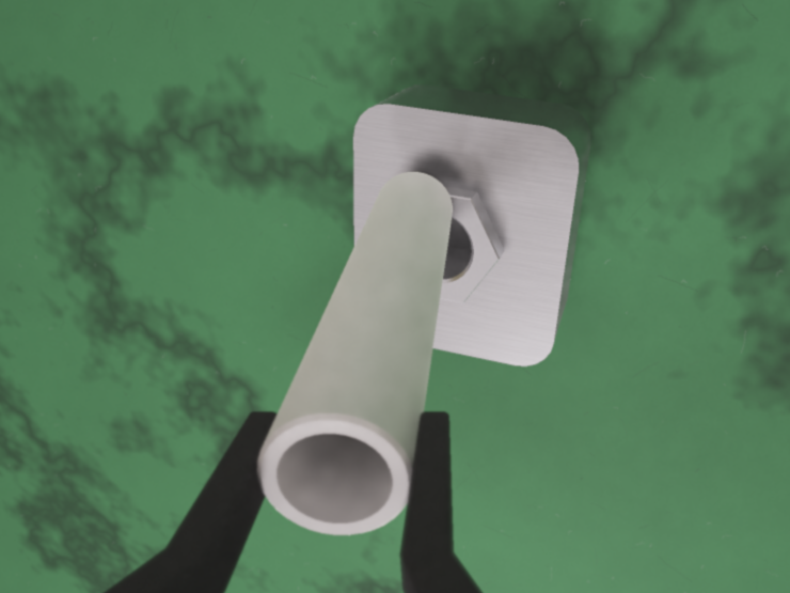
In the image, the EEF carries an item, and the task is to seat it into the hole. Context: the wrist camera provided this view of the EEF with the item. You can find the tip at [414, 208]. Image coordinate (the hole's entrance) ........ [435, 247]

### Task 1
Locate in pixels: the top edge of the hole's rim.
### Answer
[434, 213]
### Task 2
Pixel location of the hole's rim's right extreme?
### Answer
[470, 251]
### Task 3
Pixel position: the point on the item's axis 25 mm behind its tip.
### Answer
[405, 239]
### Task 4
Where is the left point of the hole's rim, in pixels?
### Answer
[400, 244]
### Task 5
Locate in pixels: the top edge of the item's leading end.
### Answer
[412, 171]
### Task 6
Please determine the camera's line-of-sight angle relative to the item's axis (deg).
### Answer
21
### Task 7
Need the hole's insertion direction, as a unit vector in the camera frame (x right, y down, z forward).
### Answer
[0.24, -0.42, 0.88]
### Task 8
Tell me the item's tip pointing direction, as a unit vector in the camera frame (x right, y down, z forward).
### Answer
[0.00, -0.42, 0.91]
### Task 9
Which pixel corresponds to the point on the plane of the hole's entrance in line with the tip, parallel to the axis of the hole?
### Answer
[418, 204]
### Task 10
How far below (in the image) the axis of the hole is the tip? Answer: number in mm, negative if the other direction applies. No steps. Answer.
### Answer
-14.0
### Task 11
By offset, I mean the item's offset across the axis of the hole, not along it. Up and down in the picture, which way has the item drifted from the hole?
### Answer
Up
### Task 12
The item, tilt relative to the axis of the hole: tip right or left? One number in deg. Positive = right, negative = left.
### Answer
-14
